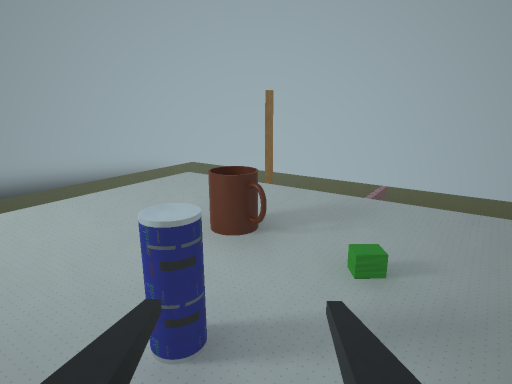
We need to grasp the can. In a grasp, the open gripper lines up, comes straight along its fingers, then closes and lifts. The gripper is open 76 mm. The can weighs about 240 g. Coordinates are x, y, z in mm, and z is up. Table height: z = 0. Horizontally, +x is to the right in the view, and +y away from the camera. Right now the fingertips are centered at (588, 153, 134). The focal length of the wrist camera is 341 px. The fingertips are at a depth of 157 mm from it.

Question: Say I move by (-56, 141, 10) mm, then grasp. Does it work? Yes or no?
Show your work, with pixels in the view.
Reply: Open fingertips: (139, 200) and (227, 200)
Their height above the table: 144 mm
Way in: clear.
Between the pads: nothing. They close 6 mm to the side of it.
Answer: No

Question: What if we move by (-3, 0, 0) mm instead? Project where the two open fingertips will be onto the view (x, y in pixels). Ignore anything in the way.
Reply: (154, 304) and (319, 306)

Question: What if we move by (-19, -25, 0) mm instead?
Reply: (96, 341) and (290, 344)

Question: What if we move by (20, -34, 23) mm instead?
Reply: (188, 302) and (408, 305)

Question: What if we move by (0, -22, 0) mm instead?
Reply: (145, 337) and (337, 339)
